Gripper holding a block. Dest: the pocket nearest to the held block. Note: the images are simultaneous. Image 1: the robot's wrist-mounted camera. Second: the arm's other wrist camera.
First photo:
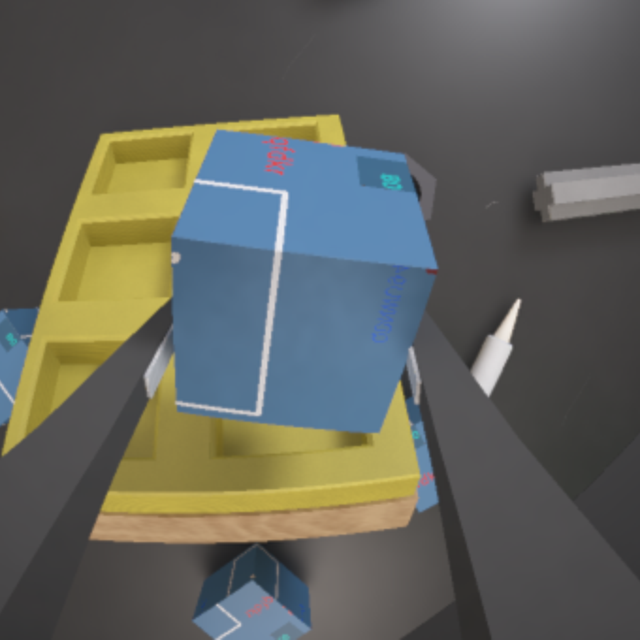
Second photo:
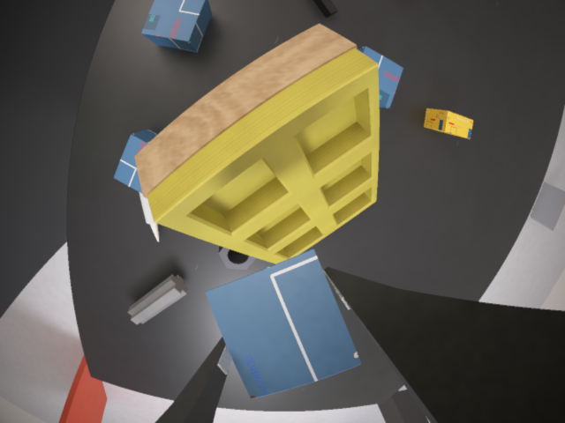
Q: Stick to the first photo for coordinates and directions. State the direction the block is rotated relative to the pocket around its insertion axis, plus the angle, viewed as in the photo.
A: clockwise, 6.4°
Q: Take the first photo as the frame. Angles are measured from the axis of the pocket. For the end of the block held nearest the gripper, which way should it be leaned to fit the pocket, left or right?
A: left
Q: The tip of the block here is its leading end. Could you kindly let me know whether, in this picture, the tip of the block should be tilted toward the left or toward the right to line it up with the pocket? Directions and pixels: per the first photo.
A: The tip should be tilted toward the right.
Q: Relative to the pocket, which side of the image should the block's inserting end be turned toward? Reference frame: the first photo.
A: Right
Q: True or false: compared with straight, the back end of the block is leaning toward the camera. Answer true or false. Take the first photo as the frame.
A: false
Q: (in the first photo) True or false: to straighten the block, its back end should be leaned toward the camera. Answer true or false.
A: true
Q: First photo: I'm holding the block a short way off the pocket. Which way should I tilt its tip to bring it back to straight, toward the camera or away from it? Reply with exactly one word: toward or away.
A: away
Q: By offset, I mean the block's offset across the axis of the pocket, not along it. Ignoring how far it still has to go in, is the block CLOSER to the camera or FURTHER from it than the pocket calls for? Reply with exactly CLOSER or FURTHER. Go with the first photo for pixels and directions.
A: CLOSER
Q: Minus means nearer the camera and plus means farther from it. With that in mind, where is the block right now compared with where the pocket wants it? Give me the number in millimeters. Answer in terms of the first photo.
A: -18.5 mm
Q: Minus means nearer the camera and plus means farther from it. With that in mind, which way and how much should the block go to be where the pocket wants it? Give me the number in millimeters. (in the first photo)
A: +18.5 mm
